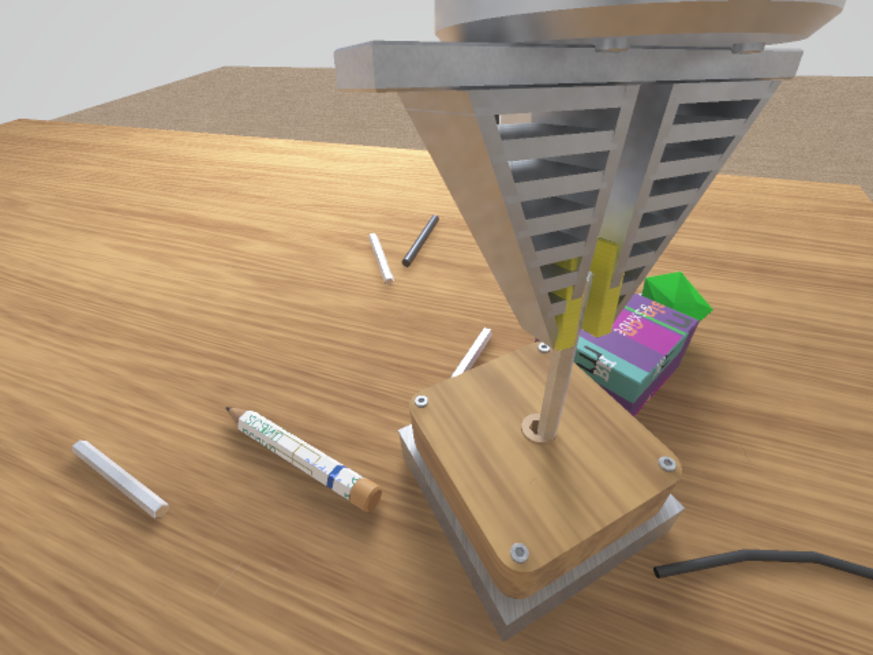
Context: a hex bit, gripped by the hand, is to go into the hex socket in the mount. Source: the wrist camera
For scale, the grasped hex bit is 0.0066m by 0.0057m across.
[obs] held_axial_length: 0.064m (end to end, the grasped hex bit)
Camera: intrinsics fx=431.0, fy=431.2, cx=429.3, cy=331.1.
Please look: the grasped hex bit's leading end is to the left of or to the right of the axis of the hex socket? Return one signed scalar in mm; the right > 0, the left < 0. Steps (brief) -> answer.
Tip at [546, 433], hex socket at [539, 427]
Gap along the axis ≈ 1.6 mm
Pushed straight in, it lands at [546, 435]
Its miss has a component of 8.5 px to the right
Scale that way ≈ 3.05 px/mm
Offset = 8.5 / 3.05 = 2.8 mm
Final answer: 2.8
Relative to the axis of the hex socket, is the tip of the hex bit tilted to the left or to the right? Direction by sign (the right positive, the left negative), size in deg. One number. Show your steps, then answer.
Tip at [546, 433]
30 mm back along its center line: [559, 372]
If it were straight, that would be at [559, 372]
The difference has a component of 0.0 px to the right
At about 3.6 px/mm, that's 0.0 / 3.6 = 0.0 mm
Its top leans asin(0.0 / 30) = 0° that way
Final answer: 0
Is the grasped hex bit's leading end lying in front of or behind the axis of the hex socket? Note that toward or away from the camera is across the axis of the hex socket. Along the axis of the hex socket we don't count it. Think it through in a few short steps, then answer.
Tip at [546, 433], hex socket at [539, 427]
Gap along the axis ≈ 1.6 mm
Pushed straight in, it lands at [546, 435]
Its miss has a component of 6.4 px toward the viewer
Scale that way ≈ 2.38 px/mm
Offset = 6.4 / 2.38 = 2.7 mm
Final answer: in front
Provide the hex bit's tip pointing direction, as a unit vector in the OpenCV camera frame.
[0.06, 0.75, 0.66]
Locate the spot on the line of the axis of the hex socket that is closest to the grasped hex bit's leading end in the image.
[539, 424]
